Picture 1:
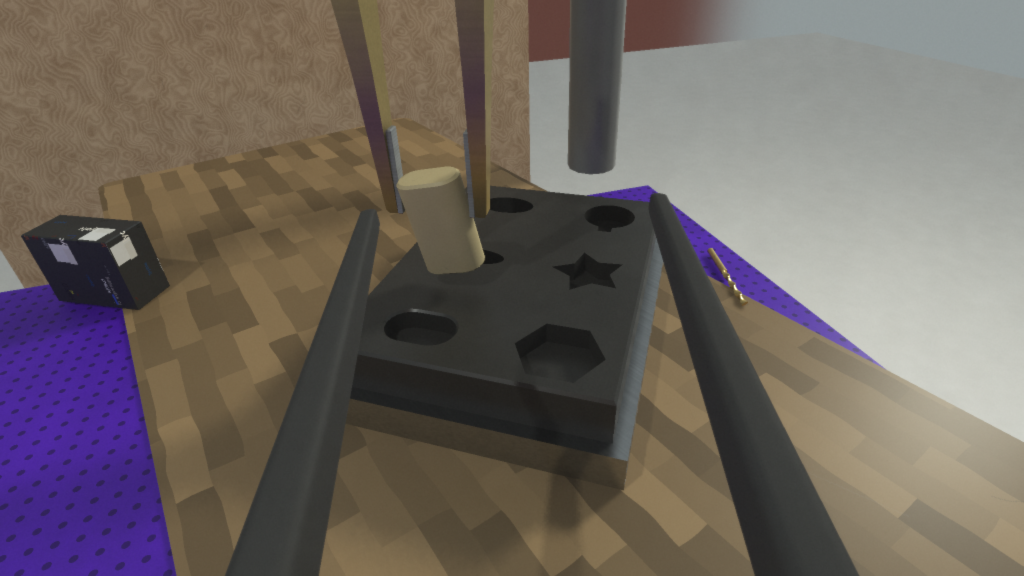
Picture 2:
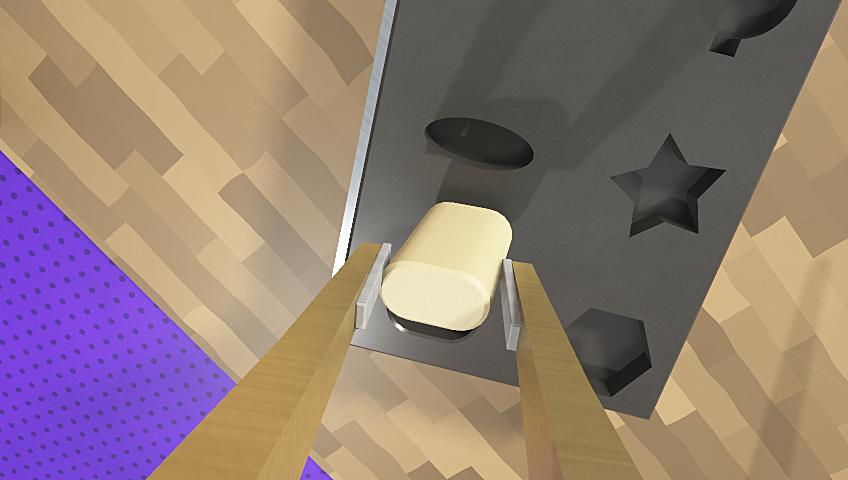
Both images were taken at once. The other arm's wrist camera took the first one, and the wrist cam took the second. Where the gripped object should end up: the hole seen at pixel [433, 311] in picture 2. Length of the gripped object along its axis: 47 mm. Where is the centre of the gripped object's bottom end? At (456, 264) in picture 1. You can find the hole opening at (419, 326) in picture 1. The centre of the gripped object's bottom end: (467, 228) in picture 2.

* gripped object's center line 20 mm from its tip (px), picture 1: (444, 228)
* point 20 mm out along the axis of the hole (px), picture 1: (414, 288)
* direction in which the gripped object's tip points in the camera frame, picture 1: [0.21, 0.78, 0.59]
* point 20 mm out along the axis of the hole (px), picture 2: (429, 339)
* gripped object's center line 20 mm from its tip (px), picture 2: (454, 254)
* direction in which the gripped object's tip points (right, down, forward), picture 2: [0.26, -0.38, 0.89]
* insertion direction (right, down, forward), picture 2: [0.08, -0.33, 0.94]
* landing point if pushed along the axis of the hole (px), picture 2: (468, 219)
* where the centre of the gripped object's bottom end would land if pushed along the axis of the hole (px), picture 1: (458, 282)
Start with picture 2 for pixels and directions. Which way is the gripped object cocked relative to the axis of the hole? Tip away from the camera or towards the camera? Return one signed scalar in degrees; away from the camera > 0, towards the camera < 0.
-5
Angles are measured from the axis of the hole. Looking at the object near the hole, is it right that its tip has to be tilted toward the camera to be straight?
No
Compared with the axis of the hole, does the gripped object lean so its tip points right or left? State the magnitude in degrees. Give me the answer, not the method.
10 deg right
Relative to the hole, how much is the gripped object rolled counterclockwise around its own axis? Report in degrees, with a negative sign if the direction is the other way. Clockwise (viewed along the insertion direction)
7
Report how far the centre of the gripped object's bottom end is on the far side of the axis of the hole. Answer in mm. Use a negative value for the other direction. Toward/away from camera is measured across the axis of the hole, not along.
-35.8
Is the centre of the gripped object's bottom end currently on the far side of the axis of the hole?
no
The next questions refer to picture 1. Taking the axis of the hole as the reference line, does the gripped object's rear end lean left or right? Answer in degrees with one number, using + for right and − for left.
-11
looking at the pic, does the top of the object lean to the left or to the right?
left
